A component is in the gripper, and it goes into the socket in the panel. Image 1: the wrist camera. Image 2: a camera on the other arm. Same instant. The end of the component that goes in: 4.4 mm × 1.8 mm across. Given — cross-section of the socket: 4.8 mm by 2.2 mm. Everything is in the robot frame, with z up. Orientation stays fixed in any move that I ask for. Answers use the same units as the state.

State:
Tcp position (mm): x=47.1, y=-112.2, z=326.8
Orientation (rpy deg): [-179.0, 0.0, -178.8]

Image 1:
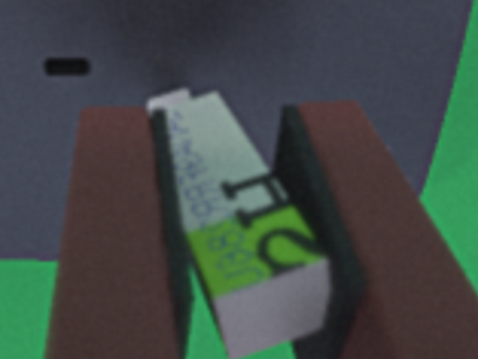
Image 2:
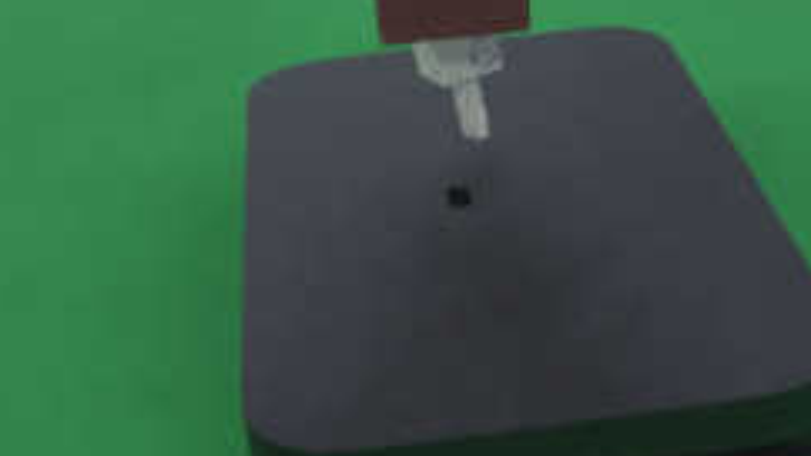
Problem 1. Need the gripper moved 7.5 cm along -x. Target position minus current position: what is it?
x=-75.0, y=0.0, z=0.0
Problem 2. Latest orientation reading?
[-179.0, 0.0, -178.8]
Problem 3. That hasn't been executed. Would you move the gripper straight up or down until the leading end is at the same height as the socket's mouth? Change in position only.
x=0.0, y=0.0, z=-1.9
